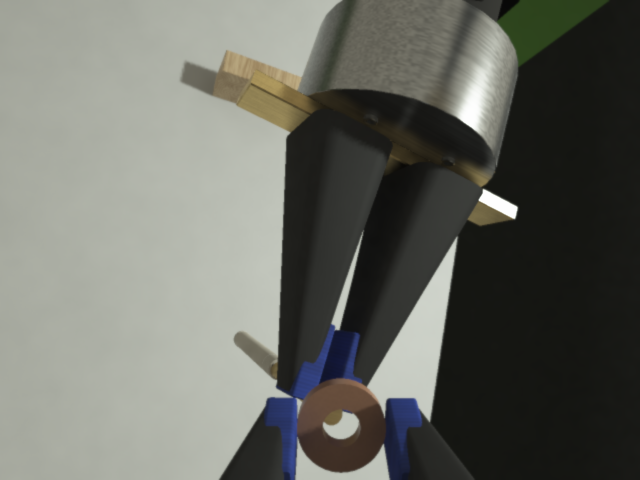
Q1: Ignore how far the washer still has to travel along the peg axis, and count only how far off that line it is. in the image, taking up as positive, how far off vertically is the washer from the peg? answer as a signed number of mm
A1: +1.4 mm
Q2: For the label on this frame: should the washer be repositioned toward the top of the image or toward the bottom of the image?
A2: Bottom
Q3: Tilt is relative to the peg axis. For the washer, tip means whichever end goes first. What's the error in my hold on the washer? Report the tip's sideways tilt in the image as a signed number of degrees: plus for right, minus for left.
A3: 21°
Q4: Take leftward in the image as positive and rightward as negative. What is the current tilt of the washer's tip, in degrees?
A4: -21°
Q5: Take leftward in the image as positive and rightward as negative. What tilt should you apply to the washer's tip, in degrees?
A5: 21°
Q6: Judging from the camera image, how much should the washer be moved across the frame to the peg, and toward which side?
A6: 1.5 mm toward the right
